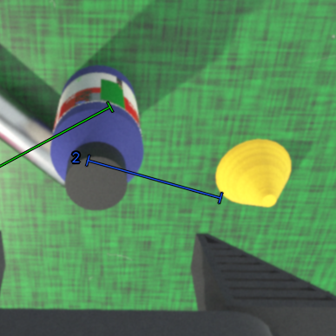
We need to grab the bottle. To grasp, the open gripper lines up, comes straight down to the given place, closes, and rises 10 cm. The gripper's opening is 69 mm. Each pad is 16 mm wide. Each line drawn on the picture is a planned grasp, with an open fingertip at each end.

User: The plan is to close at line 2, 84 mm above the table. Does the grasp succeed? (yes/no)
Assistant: no
